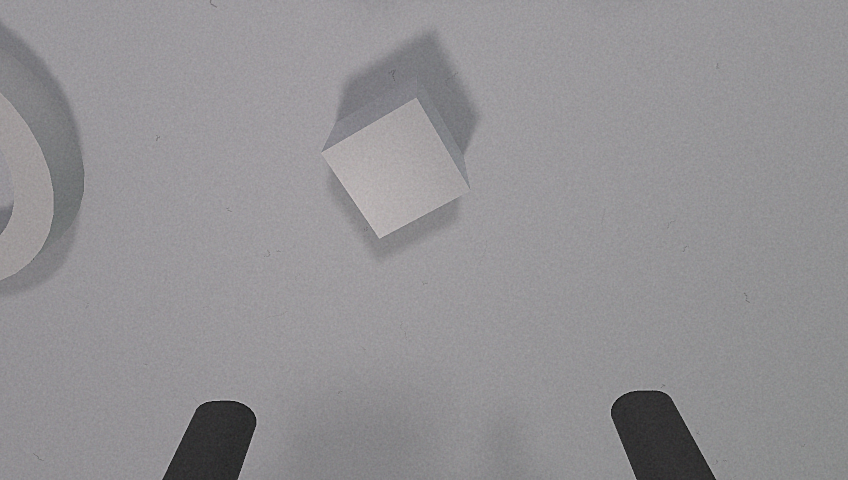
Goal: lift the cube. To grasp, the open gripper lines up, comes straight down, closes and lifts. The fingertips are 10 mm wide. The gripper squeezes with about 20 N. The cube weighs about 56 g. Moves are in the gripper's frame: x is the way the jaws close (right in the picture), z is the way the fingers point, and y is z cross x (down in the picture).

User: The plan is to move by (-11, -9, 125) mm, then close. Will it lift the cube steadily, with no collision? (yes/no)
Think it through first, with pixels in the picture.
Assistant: Open fingertips: (305, 165) and (489, 160)
Their height above the table: 28 mm
Way in: clear.
The fingers overlap it by 11 mm from their tips.
Width at the pads: 45 mm
Once gripped, the pads press on it about 25° from head-on.
Weight: about 56 g
Center of mass: (398, 154), 2 mm horizontally from the middle of where it's gripped
The pads can hold that.
Answer: yes

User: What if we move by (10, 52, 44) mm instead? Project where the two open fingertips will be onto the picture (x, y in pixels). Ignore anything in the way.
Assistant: (353, 441) and (583, 435)

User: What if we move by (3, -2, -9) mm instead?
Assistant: (261, 439) and (642, 430)
